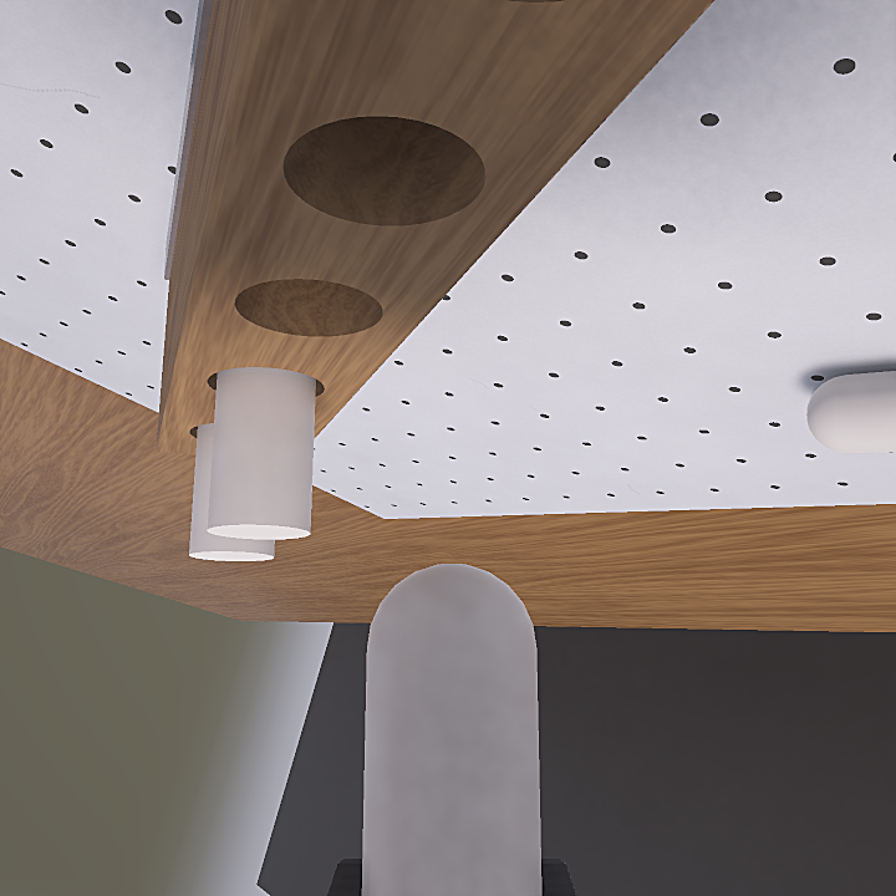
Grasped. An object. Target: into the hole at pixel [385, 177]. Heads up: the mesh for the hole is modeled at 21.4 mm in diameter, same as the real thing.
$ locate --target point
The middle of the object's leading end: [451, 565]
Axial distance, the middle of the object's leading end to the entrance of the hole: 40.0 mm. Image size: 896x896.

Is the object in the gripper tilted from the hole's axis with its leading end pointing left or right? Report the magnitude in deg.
0 degrees

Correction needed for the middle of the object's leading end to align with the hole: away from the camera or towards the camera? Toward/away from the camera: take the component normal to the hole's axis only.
Towards

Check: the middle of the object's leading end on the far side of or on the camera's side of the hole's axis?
Far side

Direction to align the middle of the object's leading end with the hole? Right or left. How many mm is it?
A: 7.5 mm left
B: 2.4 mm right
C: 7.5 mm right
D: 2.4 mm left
A

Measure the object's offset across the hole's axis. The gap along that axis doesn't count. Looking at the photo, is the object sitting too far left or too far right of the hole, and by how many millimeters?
Too far right, 7.5 mm
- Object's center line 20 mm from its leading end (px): [451, 758]
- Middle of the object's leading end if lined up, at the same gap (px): [378, 552]
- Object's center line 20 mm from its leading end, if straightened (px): [451, 758]
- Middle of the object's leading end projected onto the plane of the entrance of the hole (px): [451, 229]
